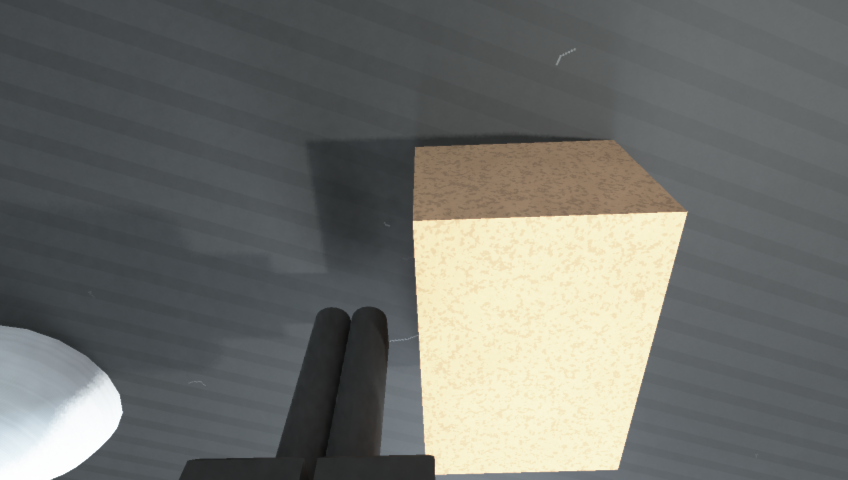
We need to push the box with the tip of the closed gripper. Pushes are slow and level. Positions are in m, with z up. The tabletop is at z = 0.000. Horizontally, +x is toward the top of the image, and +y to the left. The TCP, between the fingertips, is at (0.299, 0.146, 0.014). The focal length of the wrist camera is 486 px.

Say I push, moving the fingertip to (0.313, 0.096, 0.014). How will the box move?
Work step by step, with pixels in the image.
The push goes from (353, 332) to (554, 289).
In the image, it goes mostly right.
The center of mass is at (518, 311). Projected to the push's height, it's at (515, 300).
The push's line passes through the center of mass.
Pushing right, through the center of mass, slides it with almost no turn.
Answer: It slides along with almost no turn.
